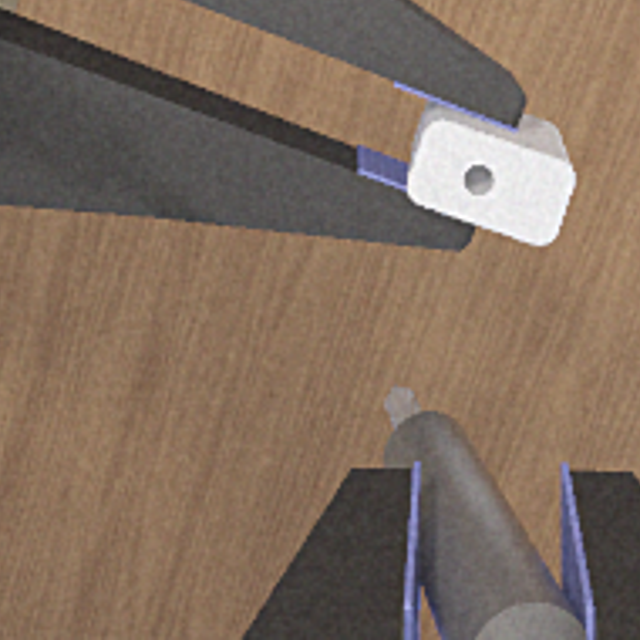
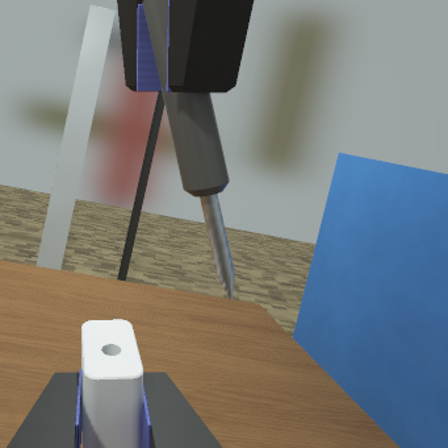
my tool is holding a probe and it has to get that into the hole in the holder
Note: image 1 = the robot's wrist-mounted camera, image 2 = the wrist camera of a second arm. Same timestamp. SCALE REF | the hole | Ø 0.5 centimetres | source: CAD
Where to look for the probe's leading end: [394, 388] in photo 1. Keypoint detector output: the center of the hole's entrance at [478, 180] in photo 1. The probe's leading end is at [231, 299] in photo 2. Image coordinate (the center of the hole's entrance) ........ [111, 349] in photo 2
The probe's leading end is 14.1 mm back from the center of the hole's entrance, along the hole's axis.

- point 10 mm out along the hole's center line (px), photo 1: [480, 199]
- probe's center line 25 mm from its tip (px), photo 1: [423, 451]
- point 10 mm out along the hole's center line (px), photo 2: [111, 311]
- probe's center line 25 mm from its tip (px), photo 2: [209, 197]
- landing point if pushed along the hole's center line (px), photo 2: [229, 354]
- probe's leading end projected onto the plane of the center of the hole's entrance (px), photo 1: [399, 346]

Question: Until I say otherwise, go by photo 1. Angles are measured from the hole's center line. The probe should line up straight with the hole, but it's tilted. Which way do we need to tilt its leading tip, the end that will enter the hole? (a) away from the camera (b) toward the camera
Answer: b

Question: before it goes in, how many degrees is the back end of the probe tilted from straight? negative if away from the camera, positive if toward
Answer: +9°

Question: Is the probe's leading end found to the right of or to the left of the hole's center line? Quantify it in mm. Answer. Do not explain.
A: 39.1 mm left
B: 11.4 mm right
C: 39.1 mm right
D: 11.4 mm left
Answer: D

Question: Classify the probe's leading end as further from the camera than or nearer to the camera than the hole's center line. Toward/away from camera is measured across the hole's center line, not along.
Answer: further

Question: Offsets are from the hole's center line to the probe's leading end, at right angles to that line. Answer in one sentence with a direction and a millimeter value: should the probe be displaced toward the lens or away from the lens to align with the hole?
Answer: It should be displaced 26.6 mm toward the lens.

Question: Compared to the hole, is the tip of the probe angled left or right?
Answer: Left.

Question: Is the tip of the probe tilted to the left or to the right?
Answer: The tip is tilted to the left.
